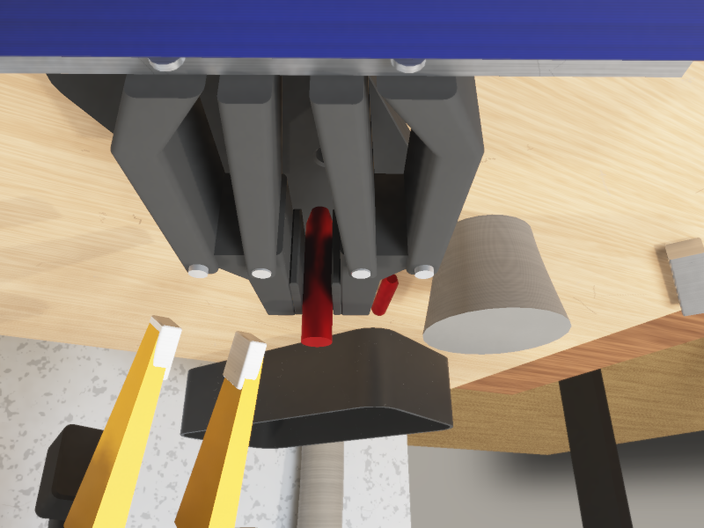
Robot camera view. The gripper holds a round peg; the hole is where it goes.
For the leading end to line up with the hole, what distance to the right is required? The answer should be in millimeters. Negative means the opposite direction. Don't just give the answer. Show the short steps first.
Leading end at (320, 211), hole at (331, 157)
Gap along the axis ≈ 16.8 mm
Pushed straight in, it lands at (321, 166)
Its miss has a component of 9.5 px to the left
Scale that way ≈ 3.1 px/mm
Offset = 9.5 / 3.1 = 3.1 mm
So: 3.1
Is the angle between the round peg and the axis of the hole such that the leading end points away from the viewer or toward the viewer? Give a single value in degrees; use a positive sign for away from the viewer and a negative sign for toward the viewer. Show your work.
Leading end at (320, 211)
30 mm back along its center line: (317, 299)
If it were straight, that would be at (318, 299)
The difference has a component of 0.7 px toward the viewer
At about 1.3 px/mm, that's 0.7 / 1.3 = 0.5 mm
Its tail end leans asin(0.5 / 30) = 1° that way, so its leading end points away from the viewer
So: 1
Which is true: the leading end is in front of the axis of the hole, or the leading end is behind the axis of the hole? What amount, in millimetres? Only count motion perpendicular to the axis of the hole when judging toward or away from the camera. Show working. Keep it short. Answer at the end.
Leading end at (320, 211), hole at (331, 157)
Gap along the axis ≈ 16.8 mm
Pushed straight in, it lands at (321, 166)
Its miss has a component of 10.1 px away from the viewer
Scale that way ≈ 1.86 px/mm
Offset = 10.1 / 1.86 = 5.4 mm
So: behind, 5.4 mm
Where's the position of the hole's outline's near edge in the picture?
(331, 147)
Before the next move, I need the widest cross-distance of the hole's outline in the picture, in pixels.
31 px
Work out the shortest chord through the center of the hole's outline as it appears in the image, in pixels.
19 px
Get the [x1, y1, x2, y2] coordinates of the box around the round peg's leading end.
[311, 206, 329, 215]
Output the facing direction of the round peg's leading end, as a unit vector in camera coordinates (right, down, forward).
[0.00, -0.89, 0.45]
